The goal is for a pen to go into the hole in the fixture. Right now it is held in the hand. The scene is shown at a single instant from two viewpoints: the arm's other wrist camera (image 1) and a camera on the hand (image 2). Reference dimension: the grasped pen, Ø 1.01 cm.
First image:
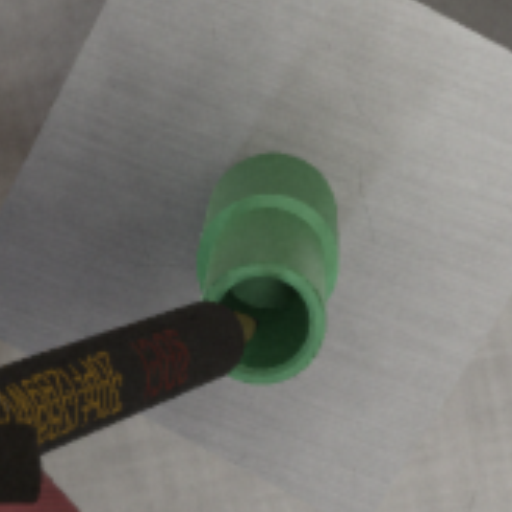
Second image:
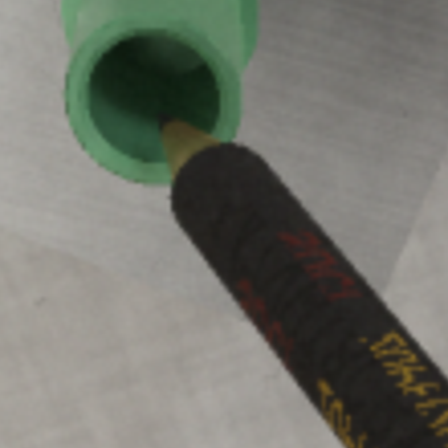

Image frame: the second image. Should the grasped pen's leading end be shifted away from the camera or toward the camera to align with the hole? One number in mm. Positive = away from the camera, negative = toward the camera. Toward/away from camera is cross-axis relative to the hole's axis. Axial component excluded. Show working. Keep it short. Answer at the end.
The second image: leading end at [161, 116], hole at [153, 101]
The first image: leading end at [256, 321], hole at [261, 324]
Let g be the gap along the axis, d the offset away from the second image's camera, and s the offset to the right in the second image
s ≈ 0.9 mm
In the second image it looks 1.4 mm out along the axis: 0.27 g + 0.96 d - 0.01 s = 1.4
In the first image it looks -0.3 mm out along the axis: 0.26 g - 0.96 d - 0.14 s = -0.3
Solving: g = 2.3 mm, d = 0.8 mm
=> -0.8

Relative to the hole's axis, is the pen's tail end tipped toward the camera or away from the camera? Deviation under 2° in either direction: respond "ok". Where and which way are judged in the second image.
away

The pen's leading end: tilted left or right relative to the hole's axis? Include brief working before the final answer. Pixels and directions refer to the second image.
Leading end at [161, 116]
50 mm back along its center line: [330, 330]
If it were straight, that would be at [148, 283]
The difference has a component of 186.2 px right
At about 12.09 px/mm, that's 186.2 / 12.09 = 15.4 mm
Its tail end leans asin(15.4 / 50) = 18° that way, so its leading end points left
=> left
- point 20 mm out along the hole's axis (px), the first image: [257, 365]
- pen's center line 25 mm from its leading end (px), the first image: [193, 345]
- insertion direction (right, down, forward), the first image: [0.17, -0.35, 0.92]
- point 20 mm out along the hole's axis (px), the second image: [148, 159]
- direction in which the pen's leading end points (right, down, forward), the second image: [-0.44, -0.53, 0.73]
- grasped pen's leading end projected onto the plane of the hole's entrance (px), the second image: [161, 110]
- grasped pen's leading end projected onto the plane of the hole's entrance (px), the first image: [256, 317]
